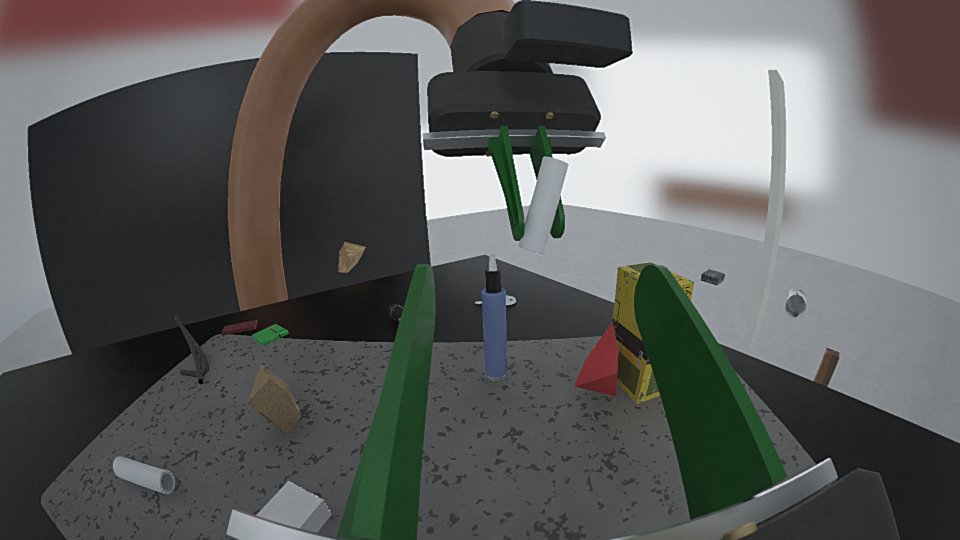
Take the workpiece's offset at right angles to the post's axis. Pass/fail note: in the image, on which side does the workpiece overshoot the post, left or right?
Right
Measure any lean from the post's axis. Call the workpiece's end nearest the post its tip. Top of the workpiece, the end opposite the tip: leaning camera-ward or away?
Away
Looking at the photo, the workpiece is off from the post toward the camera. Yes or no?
Yes
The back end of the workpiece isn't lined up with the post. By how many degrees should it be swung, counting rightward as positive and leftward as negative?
-17°
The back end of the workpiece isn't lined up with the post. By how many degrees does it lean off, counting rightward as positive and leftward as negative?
+17°
